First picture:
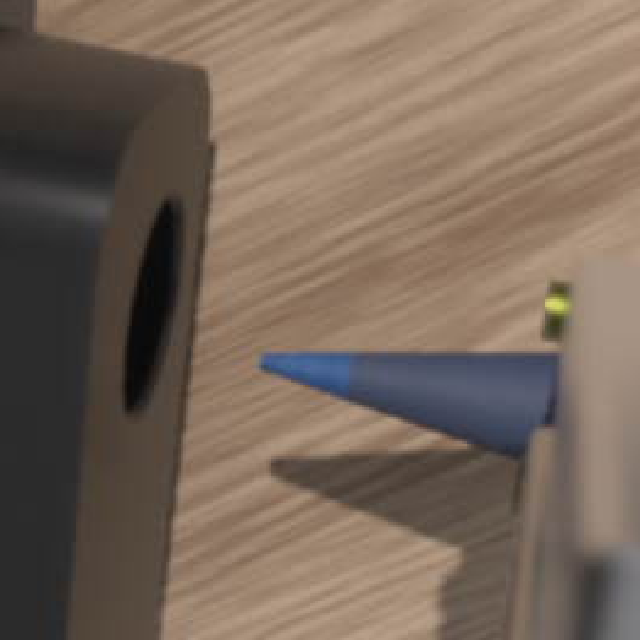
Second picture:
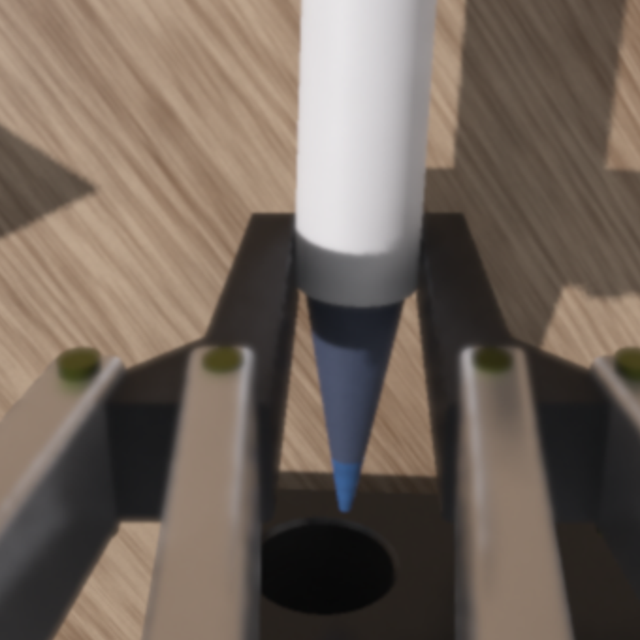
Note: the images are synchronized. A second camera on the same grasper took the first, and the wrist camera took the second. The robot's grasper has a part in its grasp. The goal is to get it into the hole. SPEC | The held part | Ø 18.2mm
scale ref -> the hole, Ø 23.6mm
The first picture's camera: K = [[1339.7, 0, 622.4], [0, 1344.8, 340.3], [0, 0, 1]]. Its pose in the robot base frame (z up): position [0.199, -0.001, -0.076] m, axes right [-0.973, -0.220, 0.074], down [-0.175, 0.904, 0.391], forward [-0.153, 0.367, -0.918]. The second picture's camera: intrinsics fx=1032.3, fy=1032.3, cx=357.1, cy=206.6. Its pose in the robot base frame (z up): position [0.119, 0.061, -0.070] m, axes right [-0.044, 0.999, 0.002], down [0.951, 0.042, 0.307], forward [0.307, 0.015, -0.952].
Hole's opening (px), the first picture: (155, 306)
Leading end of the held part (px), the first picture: (260, 361)
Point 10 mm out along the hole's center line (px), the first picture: (249, 323)
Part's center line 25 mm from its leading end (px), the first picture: (488, 399)
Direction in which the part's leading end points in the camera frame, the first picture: [-0.97, -0.17, -0.15]
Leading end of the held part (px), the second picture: (345, 508)
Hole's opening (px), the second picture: (322, 562)
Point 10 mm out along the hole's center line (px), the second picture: (324, 510)
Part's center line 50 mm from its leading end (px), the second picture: (359, 209)
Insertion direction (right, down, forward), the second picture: [-0.04, 0.95, 0.31]
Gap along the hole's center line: 11.9 mm
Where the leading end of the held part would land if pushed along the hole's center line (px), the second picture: (342, 571)
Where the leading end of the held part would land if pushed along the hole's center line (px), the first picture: (148, 341)

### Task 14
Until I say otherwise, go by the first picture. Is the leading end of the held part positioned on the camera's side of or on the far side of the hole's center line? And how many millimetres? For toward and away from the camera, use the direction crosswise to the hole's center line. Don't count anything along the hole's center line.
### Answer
Camera's side, 0.5 mm

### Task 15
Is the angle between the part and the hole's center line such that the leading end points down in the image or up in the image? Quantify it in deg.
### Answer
0.0°
